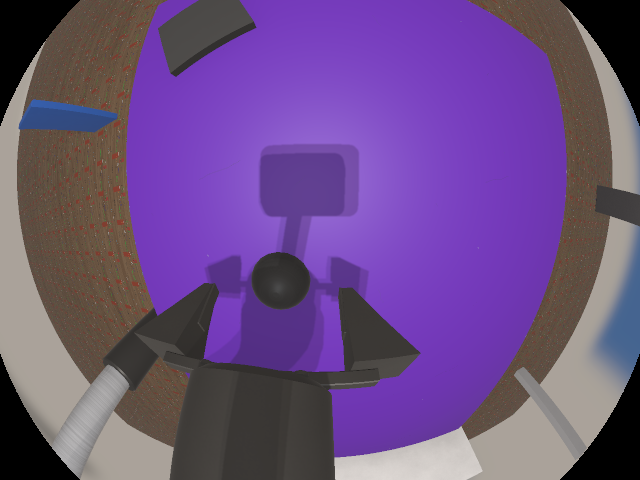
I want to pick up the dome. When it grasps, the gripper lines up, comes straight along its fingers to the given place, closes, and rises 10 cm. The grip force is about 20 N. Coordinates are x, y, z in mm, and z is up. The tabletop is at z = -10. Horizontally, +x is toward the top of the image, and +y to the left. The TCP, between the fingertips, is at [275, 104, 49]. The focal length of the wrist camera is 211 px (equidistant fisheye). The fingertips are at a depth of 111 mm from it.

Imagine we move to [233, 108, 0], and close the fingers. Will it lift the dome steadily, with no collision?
No
